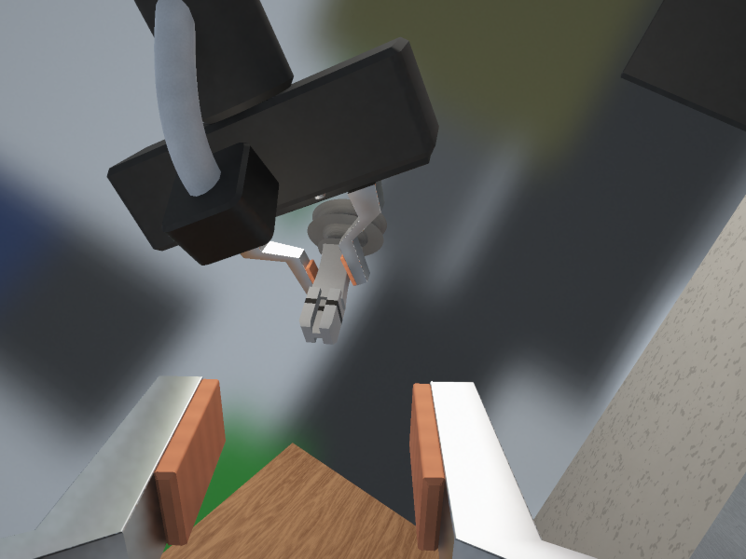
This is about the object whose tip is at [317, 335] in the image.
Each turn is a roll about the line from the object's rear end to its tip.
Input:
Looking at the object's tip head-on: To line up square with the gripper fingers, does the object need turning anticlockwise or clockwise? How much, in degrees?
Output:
Anticlockwise, 19 deg
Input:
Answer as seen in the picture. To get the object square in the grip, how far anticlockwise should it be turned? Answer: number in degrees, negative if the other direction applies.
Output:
19
